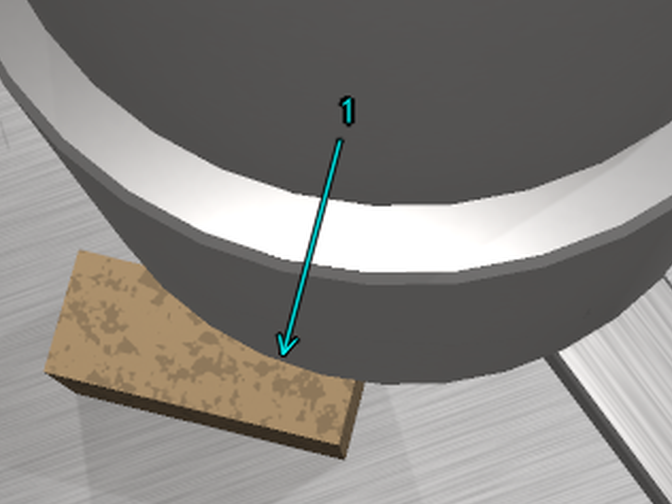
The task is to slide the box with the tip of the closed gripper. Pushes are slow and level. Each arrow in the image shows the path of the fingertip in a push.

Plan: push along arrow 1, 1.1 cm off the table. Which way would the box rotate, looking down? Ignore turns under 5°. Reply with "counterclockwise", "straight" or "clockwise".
clockwise

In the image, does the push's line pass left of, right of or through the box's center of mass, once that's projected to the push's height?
Right of it

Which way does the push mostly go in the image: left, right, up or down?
down

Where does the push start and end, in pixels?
From (339, 140) to (283, 353)
